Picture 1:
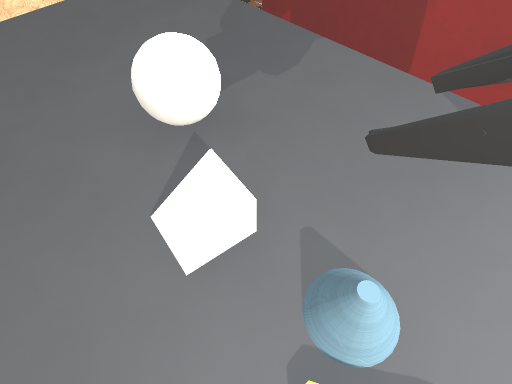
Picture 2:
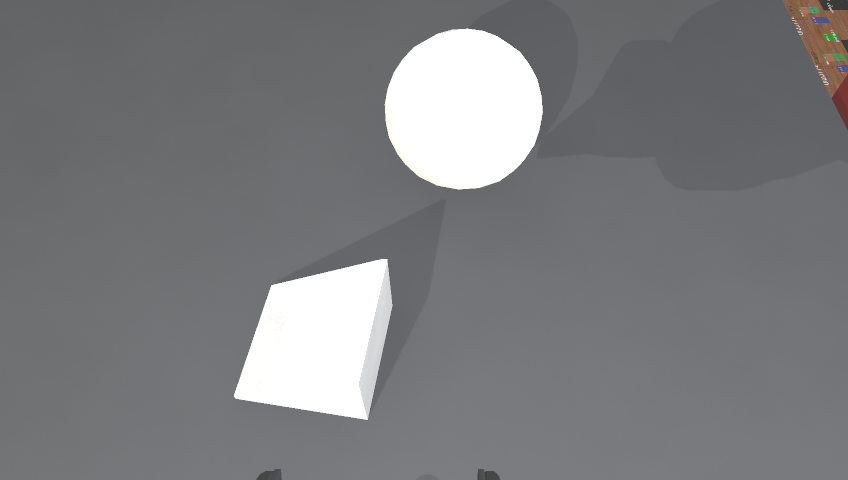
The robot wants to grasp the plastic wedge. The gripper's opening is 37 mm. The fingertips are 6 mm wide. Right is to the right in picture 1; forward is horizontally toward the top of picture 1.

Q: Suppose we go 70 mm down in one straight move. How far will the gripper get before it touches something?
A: All the way
